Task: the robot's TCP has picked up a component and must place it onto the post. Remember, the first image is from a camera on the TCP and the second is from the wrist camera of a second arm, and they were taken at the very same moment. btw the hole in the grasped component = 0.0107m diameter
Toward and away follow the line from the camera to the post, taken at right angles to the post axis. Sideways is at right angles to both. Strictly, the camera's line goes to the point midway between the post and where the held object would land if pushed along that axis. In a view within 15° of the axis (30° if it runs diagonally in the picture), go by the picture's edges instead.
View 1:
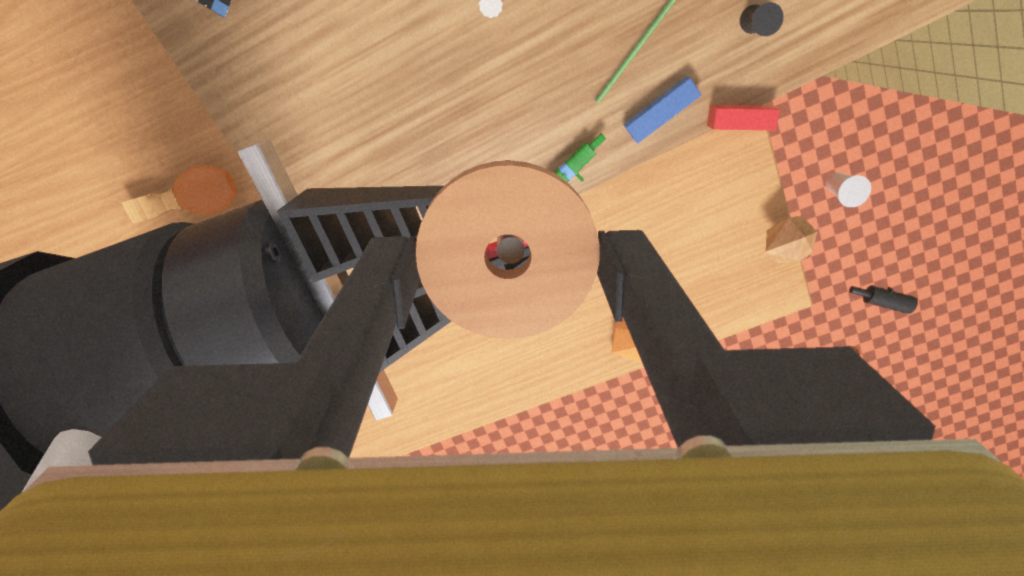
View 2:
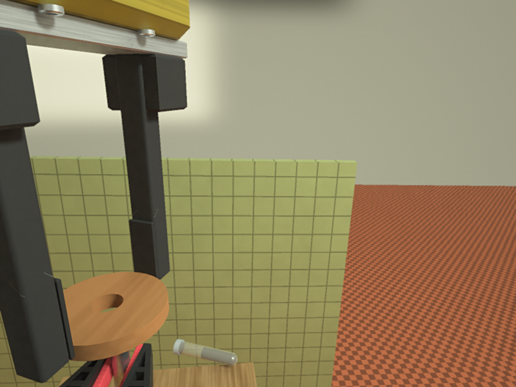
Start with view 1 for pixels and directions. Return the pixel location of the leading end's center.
x=507, y=248
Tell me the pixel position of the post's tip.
x=510, y=250
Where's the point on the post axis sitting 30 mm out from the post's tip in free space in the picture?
x=512, y=300
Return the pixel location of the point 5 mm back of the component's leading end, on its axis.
x=507, y=255
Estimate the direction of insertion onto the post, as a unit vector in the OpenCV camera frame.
[-0.02, -0.38, 0.92]
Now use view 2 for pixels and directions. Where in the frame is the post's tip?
x=116, y=325
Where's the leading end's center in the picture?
x=109, y=317
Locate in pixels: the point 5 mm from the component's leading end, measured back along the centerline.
x=107, y=305
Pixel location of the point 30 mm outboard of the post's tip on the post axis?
x=105, y=250
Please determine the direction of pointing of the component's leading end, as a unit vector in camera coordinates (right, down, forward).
[-0.01, 0.95, 0.31]
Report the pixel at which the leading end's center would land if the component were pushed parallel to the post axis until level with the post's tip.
x=110, y=325
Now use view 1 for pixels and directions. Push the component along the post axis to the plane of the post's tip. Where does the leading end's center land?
x=507, y=243
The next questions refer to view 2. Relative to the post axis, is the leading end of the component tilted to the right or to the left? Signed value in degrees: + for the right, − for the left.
0
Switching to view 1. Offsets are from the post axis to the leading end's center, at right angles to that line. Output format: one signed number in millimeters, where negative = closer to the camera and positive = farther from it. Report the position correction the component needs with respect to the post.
1.8
